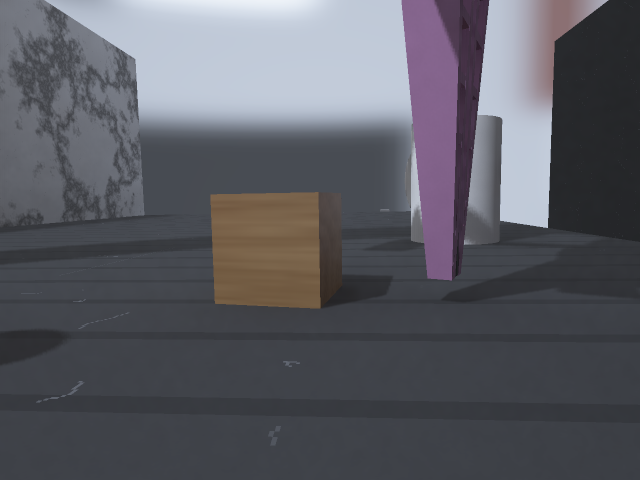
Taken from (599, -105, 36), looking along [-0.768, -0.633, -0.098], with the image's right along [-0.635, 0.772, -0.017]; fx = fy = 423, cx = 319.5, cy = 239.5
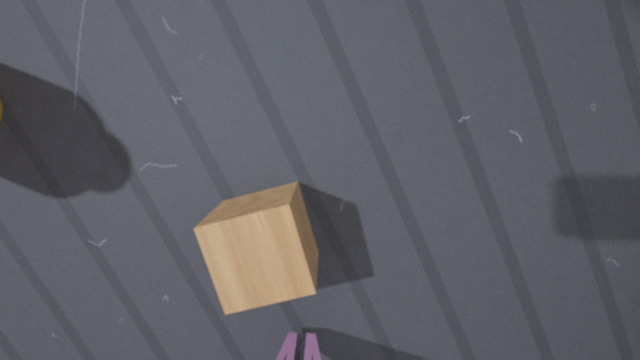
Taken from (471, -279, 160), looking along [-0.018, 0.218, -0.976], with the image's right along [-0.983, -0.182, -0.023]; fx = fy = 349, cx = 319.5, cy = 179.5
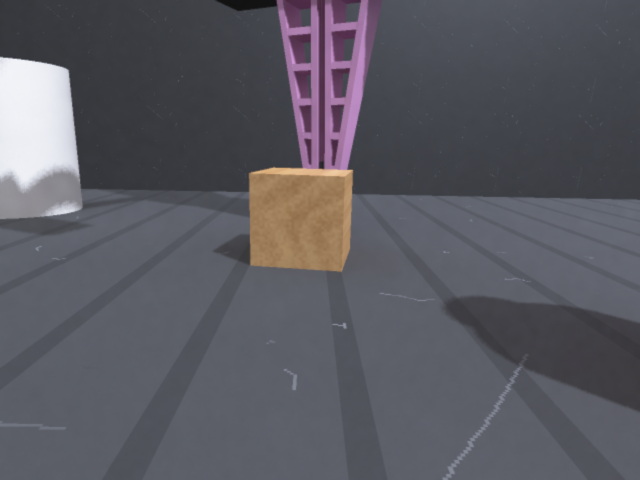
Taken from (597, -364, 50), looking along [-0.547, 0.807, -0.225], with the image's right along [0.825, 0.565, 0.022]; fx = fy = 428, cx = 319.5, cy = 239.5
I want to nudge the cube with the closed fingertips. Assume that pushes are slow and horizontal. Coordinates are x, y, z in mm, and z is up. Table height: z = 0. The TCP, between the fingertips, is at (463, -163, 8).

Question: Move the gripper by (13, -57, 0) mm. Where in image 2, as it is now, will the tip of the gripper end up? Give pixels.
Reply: (294, 228)

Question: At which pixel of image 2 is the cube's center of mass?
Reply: (264, 242)

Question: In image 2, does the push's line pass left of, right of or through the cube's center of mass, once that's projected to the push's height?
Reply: Right of it

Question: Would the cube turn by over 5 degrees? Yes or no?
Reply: Yes
